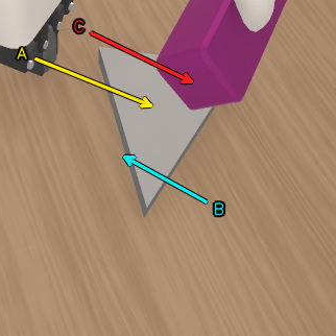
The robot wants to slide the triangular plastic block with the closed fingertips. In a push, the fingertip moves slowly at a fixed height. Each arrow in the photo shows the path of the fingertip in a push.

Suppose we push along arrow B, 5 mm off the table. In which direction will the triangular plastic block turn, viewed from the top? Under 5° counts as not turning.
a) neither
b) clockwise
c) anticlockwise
b
